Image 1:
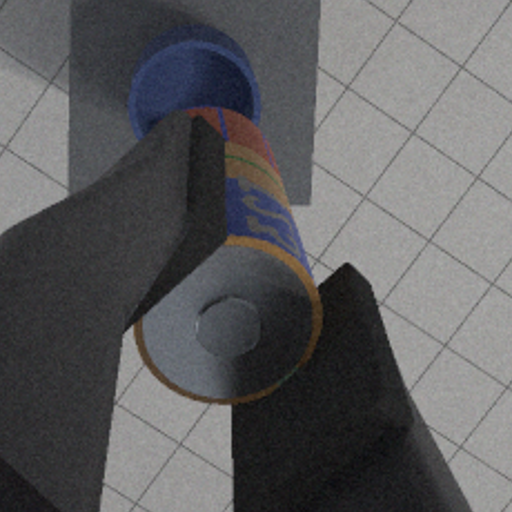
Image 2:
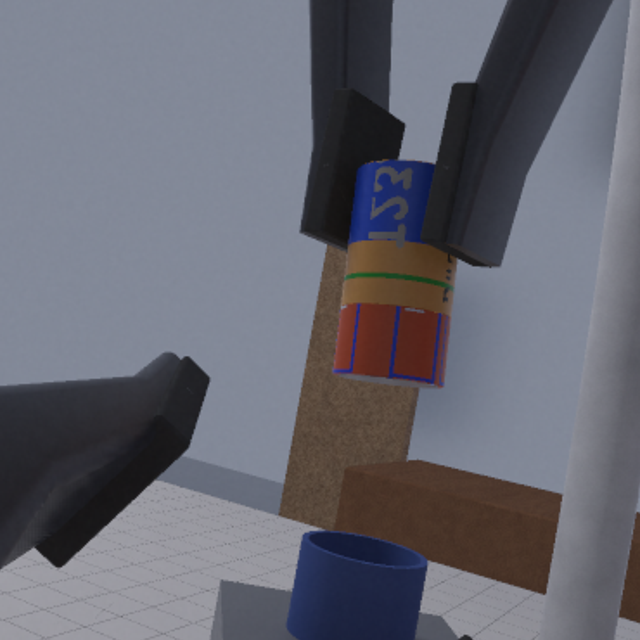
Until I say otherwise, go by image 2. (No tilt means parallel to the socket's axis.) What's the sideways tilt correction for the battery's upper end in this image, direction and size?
Right, 4°
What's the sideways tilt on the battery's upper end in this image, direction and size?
Left, 4°
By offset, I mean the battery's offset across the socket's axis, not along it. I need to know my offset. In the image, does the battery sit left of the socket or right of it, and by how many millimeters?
Left of it, 1.5 mm
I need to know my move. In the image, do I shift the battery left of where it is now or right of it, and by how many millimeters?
Right of it, 1.5 mm
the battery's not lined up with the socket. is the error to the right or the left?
to the left
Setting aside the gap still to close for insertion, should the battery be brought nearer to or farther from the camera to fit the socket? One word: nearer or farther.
nearer
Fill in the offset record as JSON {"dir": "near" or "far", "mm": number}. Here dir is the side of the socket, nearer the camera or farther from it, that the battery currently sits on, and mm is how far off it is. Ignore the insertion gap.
{"dir": "far", "mm": 1.7}
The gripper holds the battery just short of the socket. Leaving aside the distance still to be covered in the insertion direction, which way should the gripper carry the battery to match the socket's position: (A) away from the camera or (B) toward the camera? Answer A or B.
B
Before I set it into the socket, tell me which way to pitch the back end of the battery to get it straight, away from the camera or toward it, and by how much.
Toward the camera by 5°
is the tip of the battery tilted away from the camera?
no
